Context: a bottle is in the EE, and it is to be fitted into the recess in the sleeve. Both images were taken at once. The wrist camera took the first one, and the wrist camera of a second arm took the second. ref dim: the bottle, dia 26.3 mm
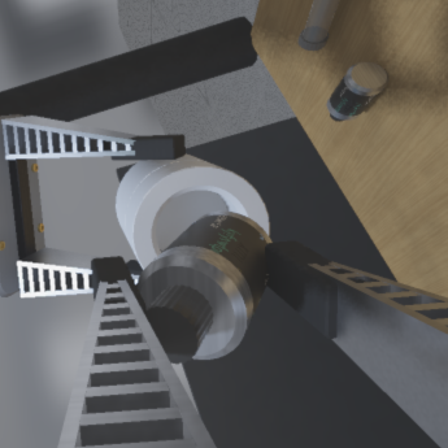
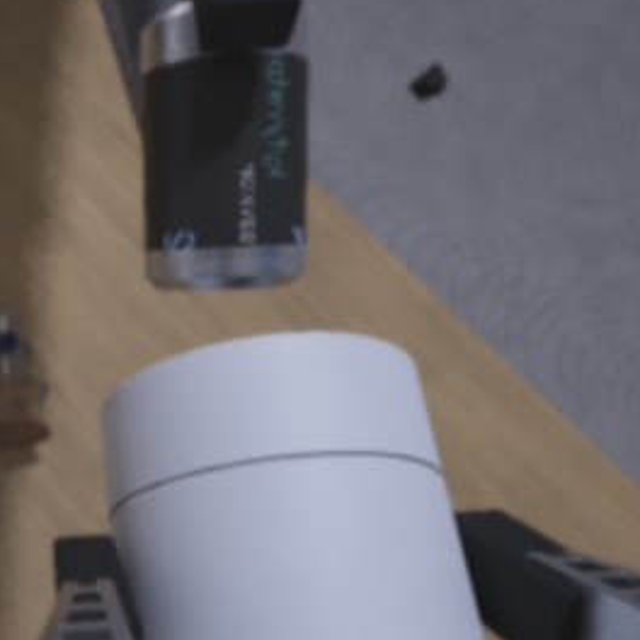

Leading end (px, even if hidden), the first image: [228, 250]
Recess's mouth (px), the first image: [200, 233]
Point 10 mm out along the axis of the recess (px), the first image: [209, 241]
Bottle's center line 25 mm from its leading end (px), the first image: [206, 281]
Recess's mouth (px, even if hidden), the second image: [250, 401]
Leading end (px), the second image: [223, 286]
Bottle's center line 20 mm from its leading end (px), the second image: [223, 165]
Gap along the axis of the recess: 22.0 mm
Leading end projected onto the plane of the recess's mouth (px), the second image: [244, 406]
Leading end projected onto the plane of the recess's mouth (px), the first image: [206, 231]
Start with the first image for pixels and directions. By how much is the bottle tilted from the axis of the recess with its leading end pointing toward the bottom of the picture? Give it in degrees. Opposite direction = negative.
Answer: -4
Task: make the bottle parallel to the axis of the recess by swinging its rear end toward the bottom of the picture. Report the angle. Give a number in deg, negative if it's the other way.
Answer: -4
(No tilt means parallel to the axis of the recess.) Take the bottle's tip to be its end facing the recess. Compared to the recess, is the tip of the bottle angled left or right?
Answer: Right.
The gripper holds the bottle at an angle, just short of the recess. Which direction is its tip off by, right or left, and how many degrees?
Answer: Right, 32 degrees
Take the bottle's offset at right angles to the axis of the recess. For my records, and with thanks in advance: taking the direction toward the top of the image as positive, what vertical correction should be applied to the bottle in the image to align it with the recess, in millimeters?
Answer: -0.7 mm
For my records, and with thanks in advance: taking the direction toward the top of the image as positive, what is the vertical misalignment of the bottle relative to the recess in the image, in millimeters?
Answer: +0.7 mm
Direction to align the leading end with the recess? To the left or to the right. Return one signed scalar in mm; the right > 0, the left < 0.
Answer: -2.1
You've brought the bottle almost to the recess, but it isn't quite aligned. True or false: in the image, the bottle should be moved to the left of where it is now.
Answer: True
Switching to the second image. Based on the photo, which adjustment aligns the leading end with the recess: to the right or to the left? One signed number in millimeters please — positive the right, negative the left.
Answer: 1.1
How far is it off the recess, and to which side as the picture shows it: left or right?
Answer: 1.1 mm to the left
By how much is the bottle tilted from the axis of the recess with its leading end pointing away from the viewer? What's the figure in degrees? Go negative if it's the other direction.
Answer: 31
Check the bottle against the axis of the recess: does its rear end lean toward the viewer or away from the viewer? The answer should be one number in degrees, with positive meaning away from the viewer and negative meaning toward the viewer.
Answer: -31
